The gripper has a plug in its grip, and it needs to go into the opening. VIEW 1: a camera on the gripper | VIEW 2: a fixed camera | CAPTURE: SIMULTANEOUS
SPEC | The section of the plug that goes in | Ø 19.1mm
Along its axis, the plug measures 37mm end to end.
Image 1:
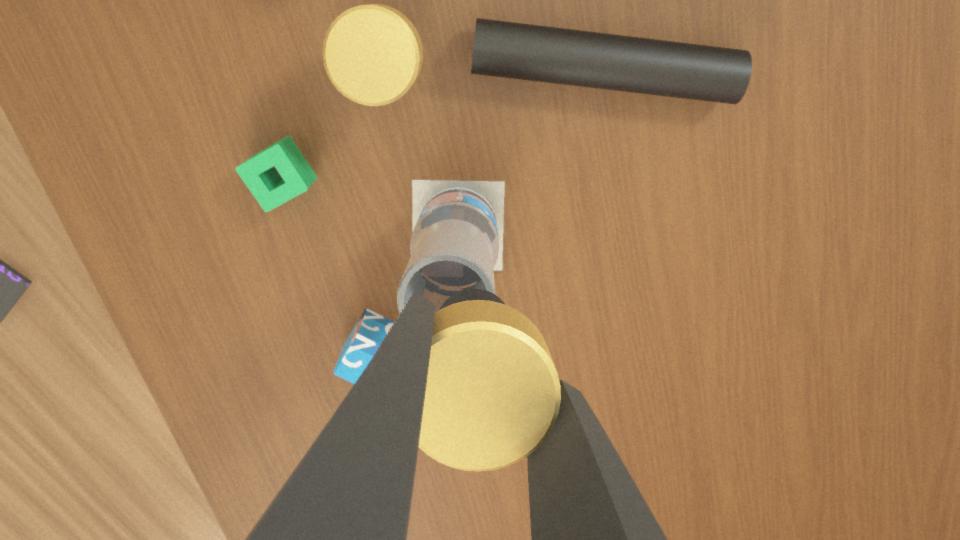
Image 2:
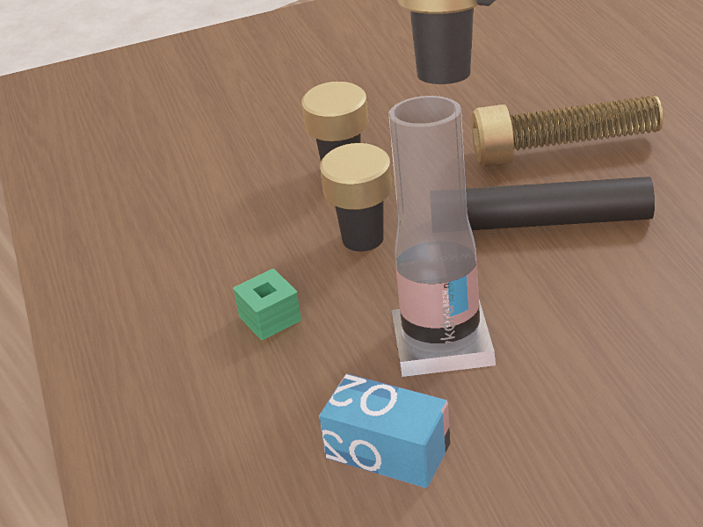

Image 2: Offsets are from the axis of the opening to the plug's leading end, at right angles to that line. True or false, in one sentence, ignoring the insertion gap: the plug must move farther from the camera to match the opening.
True, it must move farther from the camera.
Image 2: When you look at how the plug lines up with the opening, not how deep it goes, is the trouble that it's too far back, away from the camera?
No
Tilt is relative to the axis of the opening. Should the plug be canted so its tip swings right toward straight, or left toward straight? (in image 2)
Right
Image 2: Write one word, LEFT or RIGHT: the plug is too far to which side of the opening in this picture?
RIGHT
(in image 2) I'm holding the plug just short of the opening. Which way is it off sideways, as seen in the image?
Right.
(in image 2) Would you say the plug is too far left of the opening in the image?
No
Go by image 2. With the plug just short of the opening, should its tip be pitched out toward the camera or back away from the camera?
Back away from the camera
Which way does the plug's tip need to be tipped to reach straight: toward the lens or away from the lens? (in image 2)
Away from the lens, by 2°.
